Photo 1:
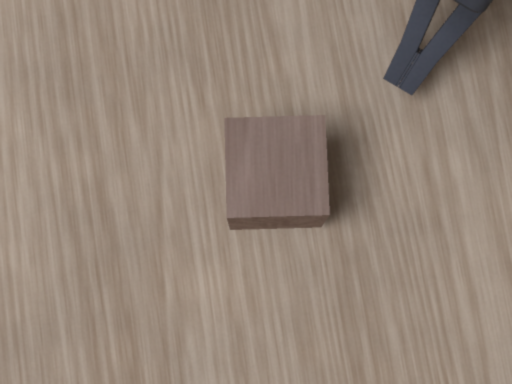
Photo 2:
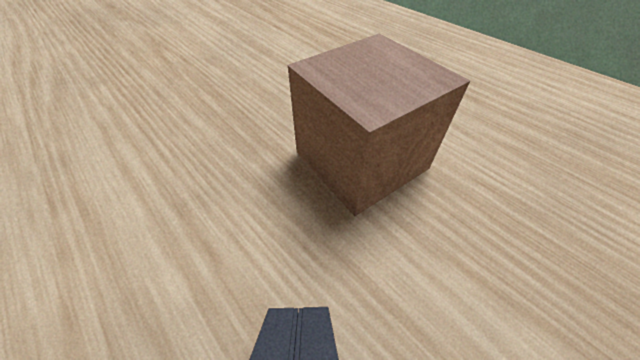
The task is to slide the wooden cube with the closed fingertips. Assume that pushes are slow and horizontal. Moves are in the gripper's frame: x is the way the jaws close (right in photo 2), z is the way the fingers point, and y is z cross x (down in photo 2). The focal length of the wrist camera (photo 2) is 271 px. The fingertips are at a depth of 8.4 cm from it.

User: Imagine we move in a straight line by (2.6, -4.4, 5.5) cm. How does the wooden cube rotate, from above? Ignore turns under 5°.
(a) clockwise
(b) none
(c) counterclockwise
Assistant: c

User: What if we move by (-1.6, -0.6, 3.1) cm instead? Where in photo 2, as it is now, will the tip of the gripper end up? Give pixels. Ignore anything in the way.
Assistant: (264, 256)

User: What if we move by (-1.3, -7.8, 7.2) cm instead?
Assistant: (276, 85)
